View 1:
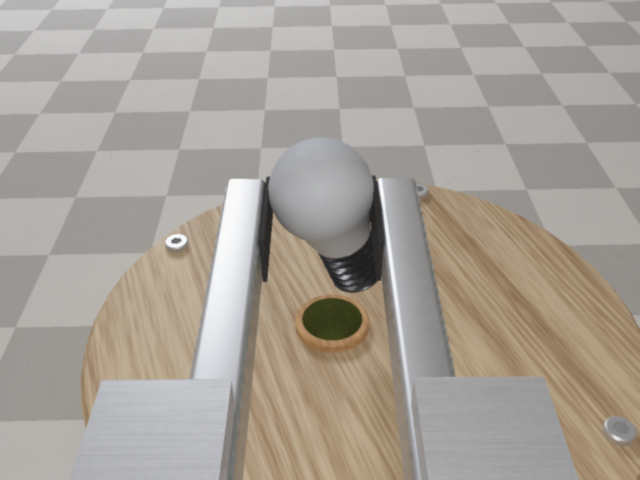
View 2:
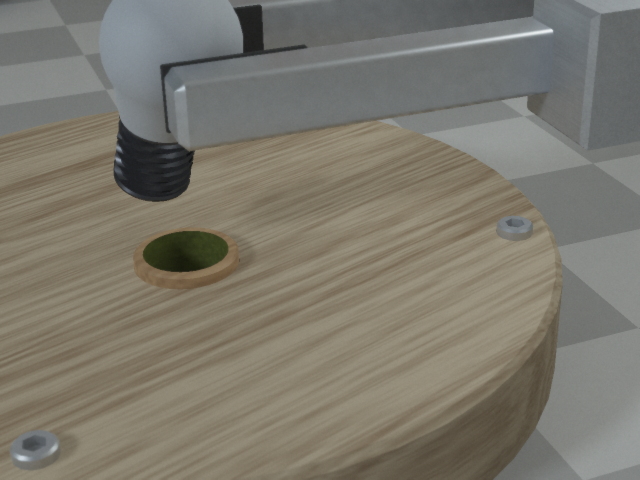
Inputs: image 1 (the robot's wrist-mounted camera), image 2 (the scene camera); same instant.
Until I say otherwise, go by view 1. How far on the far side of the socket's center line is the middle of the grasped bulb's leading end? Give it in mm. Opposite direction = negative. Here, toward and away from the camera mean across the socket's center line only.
4.0
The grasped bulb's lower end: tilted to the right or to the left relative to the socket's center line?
Right
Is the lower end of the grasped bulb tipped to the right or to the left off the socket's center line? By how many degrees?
Right, 18°
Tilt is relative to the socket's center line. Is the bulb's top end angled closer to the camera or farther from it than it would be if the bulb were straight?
It's angled closer to the camera.
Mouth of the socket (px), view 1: (332, 318)
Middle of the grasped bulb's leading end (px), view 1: (358, 272)
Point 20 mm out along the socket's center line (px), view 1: (332, 258)
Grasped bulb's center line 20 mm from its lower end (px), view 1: (333, 217)
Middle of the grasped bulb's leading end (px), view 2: (151, 177)
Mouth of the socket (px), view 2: (185, 250)
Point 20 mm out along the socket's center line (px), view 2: (176, 149)
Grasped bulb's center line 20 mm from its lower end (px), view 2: (164, 88)
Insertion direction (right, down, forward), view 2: [0.02, 0.88, 0.47]
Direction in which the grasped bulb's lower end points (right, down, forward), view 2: [-0.21, 0.71, 0.67]
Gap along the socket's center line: 12.4 mm
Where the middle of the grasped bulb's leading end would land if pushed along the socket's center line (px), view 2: (157, 238)
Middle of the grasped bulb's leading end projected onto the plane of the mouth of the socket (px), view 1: (357, 308)
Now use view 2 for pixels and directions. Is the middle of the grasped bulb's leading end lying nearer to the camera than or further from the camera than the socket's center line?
Further
